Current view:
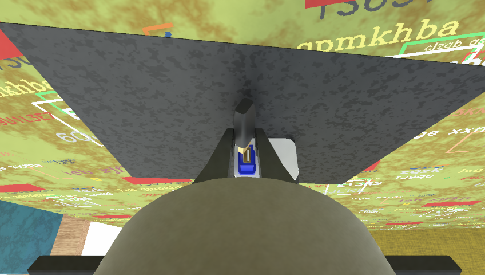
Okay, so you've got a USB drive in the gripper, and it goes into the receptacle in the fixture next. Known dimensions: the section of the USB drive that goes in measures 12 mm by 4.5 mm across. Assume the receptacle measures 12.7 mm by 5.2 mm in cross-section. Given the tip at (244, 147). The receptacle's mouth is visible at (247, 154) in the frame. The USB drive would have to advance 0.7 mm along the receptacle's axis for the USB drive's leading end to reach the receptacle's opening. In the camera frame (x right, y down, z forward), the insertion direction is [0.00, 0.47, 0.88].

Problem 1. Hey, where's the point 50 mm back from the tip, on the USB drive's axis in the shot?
(244, 105)

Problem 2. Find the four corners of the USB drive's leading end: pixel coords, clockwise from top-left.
(246, 140), (251, 142), (243, 154), (238, 151)

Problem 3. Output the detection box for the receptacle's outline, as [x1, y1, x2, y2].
[243, 147, 250, 162]

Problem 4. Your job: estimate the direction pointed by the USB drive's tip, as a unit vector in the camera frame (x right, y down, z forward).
[0.01, 0.55, 0.84]

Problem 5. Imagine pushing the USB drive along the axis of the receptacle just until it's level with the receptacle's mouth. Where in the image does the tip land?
(244, 147)

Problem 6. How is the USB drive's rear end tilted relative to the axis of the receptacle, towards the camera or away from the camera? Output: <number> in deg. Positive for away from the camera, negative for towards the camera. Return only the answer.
+5

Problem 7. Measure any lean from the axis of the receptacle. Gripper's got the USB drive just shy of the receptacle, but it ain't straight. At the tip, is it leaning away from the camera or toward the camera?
Toward

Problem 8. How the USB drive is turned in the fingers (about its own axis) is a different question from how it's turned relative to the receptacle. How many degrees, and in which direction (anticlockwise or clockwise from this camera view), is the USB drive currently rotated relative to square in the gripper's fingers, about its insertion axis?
31°, clockwise

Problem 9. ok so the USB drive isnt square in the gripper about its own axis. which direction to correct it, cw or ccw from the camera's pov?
ccw

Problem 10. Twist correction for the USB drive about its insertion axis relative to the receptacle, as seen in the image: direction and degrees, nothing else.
counterclockwise 31°

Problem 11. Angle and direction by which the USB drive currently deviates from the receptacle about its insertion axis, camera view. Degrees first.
31° clockwise

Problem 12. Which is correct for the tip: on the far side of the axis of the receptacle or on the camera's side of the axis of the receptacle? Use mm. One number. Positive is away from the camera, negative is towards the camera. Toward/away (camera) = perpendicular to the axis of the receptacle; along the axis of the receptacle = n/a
+6

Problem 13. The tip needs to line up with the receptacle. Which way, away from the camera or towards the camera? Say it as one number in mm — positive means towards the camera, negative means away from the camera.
+6
